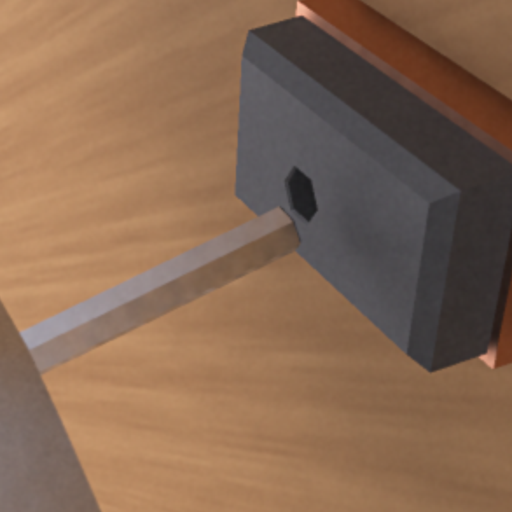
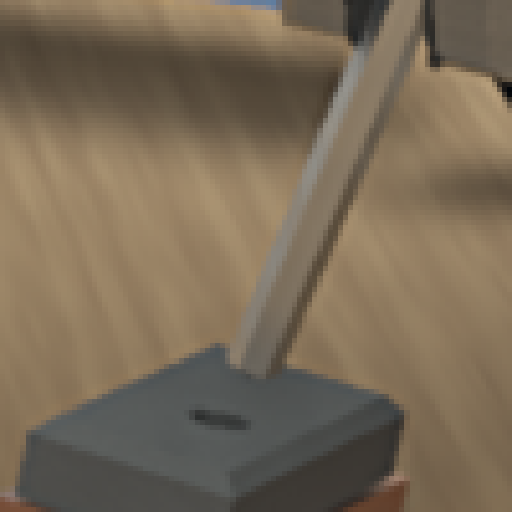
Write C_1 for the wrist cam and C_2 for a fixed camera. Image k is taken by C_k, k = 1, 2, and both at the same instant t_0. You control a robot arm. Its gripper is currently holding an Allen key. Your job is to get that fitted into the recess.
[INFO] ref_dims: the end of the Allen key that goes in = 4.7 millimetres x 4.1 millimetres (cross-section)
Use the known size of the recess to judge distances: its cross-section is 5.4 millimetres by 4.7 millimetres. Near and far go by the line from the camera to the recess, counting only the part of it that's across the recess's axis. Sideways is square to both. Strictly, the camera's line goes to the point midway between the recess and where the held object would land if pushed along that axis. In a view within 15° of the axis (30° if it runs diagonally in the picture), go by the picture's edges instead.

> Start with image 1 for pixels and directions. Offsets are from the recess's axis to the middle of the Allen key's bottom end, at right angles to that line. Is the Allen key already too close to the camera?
Yes
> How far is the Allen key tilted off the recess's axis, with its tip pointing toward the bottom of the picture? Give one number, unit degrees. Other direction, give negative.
-8
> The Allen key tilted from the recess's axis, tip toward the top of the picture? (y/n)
yes
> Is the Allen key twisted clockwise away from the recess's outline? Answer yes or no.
Yes
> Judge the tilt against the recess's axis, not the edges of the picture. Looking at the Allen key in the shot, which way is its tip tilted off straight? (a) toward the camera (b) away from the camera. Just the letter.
a
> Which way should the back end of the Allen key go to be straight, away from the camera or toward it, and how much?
Toward the camera, 7 degrees.
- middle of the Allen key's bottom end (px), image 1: (289, 227)
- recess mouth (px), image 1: (300, 195)
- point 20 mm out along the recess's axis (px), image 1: (111, 254)
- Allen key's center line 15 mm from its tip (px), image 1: (146, 297)
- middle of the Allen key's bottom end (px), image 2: (251, 368)
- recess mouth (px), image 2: (221, 418)
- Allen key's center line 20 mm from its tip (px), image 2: (337, 165)
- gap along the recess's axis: 3.7 mm
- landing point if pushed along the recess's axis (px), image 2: (243, 408)
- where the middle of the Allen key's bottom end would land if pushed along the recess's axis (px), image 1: (324, 217)
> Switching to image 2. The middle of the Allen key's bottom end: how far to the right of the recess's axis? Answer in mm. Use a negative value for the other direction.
1.6
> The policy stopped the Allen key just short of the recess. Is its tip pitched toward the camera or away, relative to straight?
Its tip is pitched away from the camera.
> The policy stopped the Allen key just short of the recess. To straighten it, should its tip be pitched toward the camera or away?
Its tip should be pitched toward the camera.
